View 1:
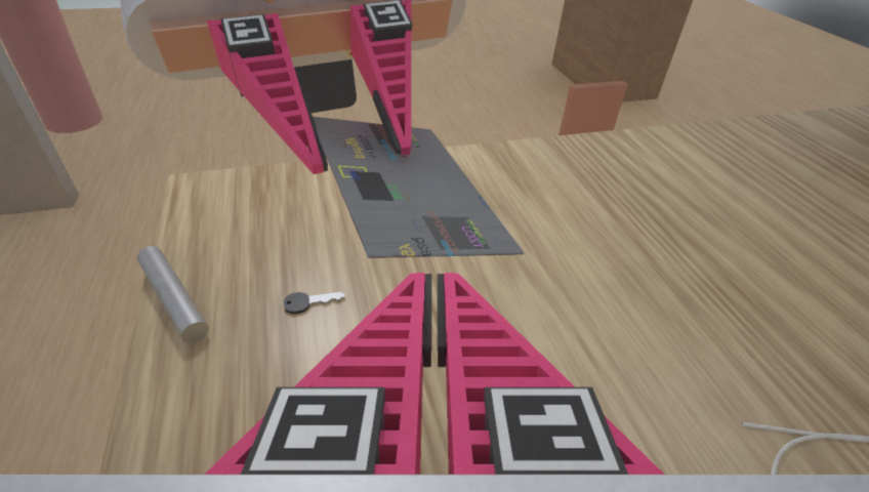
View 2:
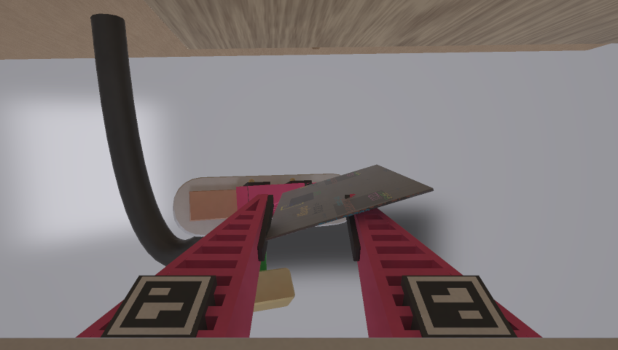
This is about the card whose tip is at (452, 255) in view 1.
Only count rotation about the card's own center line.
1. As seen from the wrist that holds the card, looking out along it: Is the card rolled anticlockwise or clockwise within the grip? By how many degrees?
anticlockwise, 17°
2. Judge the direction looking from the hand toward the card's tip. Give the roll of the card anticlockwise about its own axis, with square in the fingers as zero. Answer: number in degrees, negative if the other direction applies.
17
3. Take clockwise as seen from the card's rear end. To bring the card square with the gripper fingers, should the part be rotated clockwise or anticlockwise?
clockwise
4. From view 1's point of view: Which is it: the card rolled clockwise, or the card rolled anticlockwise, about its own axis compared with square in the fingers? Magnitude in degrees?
clockwise, 17°
